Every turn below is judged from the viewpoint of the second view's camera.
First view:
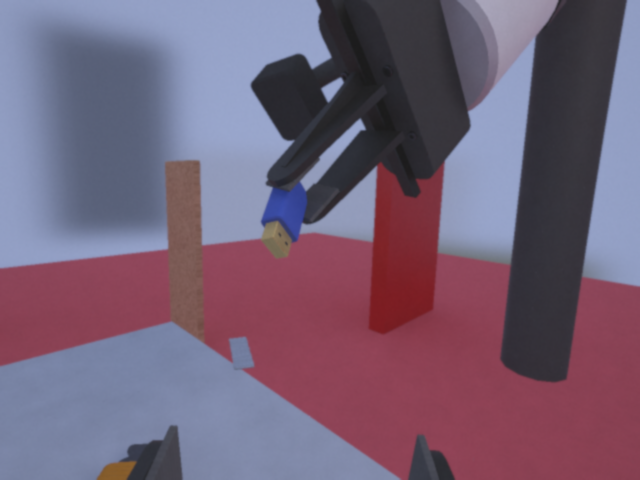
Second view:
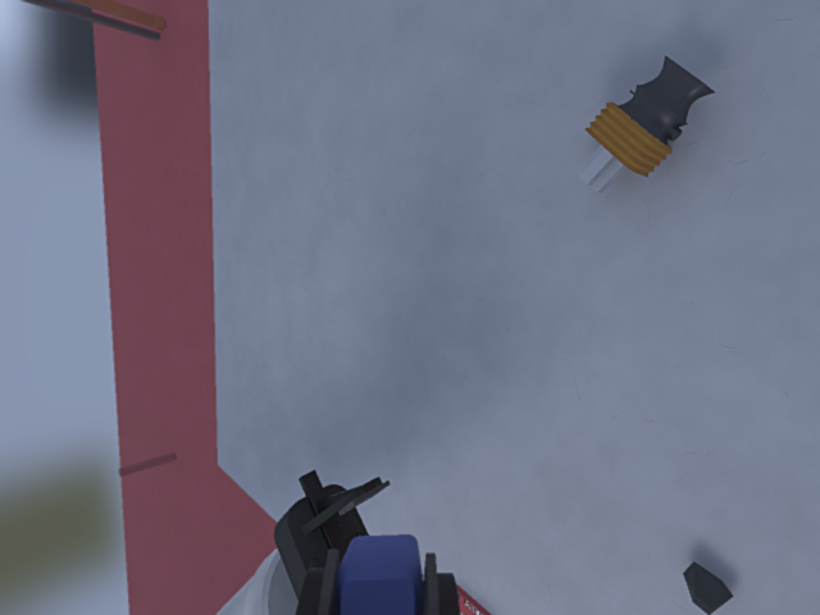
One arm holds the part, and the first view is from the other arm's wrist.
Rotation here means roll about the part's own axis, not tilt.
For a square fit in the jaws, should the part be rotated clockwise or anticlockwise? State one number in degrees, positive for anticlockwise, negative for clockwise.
-4
